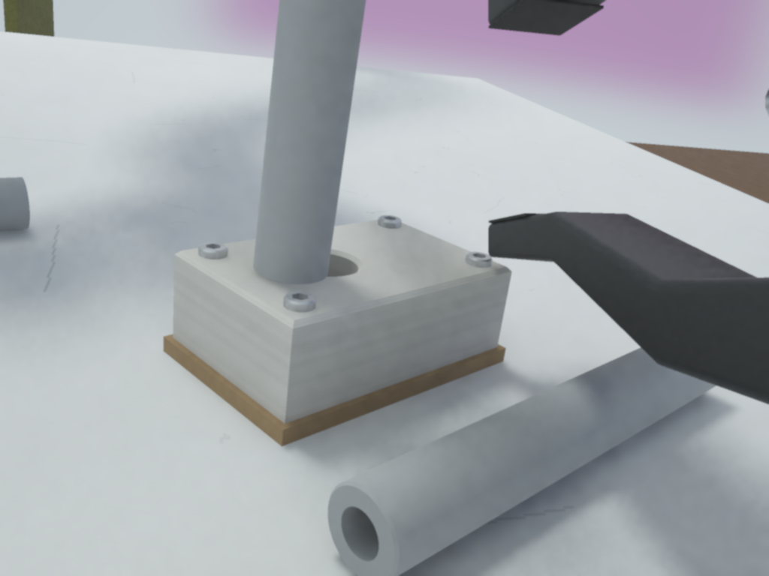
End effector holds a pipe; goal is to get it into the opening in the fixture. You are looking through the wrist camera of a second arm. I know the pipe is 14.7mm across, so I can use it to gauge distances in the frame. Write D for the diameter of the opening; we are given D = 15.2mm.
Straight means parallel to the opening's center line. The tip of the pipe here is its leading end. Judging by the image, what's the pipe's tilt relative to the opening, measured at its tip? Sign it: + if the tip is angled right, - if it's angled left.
-2°
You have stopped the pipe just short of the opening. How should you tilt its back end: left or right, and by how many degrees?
Left, 2°
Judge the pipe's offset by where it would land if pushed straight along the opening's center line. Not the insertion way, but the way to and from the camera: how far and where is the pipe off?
7.1 mm too close to the camera
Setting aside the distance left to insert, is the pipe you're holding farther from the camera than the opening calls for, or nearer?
Nearer
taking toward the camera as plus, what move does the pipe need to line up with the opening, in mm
-7.1 mm
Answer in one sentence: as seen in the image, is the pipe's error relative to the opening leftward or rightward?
Its error is leftward.
